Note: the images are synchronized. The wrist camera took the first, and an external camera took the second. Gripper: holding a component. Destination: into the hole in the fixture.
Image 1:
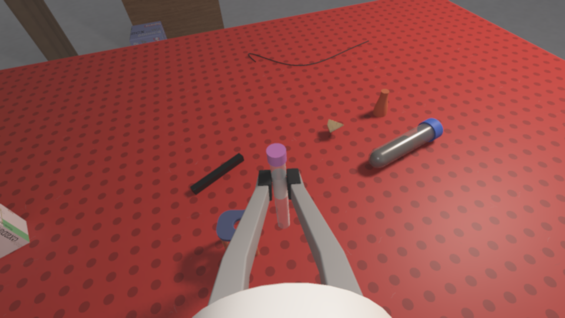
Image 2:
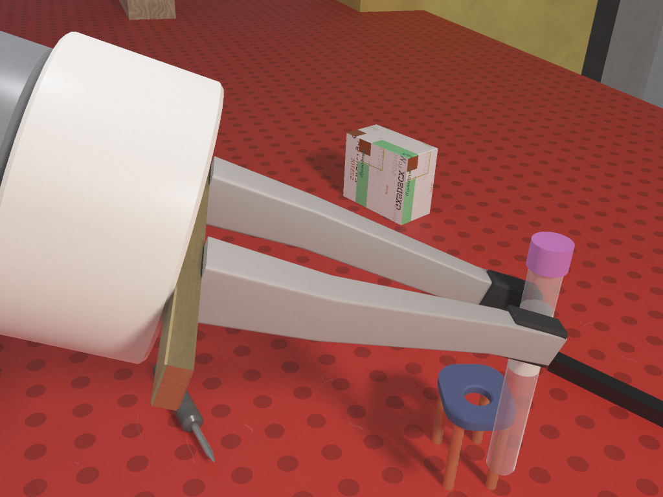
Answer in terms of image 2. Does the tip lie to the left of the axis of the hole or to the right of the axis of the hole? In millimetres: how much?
14.5 mm right
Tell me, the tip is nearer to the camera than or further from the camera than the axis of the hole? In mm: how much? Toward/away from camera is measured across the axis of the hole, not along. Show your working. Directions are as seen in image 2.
Image 2: tip at (500, 465), hole at (478, 394)
Image 1: tip at (283, 223), hole at (239, 223)
Let g be the gap along the axis, d the offset away from image 2's camera, and s the offset to the right in image 2
s ≈ 14.5 mm
In image 2 it looks -24.2 mm out along the axis: 0.76 g + 0.65 d - 0.02 s = -24.2
In image 1 it looks 38.1 mm across the axis (right is positive): -0.69 d + 0.72 s = 38.1
Solving: g = 2.8 mm, d = -40.1 mm
So: 40.1 mm nearer
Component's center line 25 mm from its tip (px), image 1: (282, 209)
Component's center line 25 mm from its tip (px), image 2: (511, 417)
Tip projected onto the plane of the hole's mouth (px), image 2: (499, 469)
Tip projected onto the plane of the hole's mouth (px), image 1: (284, 225)
